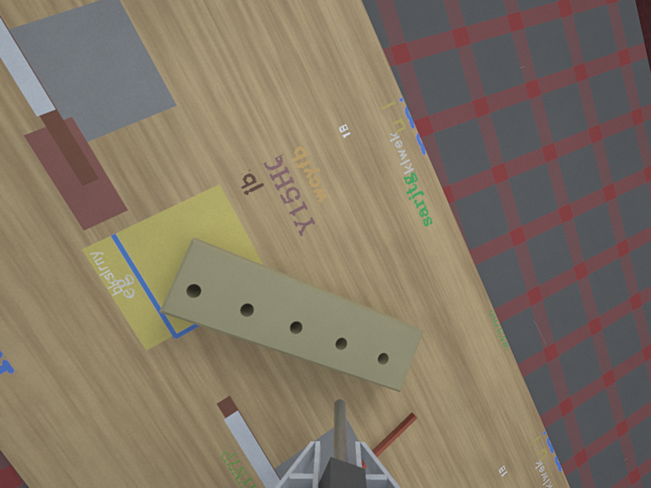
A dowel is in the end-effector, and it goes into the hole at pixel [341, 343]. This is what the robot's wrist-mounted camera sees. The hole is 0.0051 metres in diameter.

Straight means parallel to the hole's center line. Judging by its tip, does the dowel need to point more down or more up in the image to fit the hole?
down
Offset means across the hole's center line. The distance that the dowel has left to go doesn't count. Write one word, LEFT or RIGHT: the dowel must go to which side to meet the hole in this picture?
RIGHT
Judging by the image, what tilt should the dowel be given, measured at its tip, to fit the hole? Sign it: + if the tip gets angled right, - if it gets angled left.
-18°
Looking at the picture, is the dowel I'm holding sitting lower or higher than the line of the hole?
lower
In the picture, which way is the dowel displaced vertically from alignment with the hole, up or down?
Down
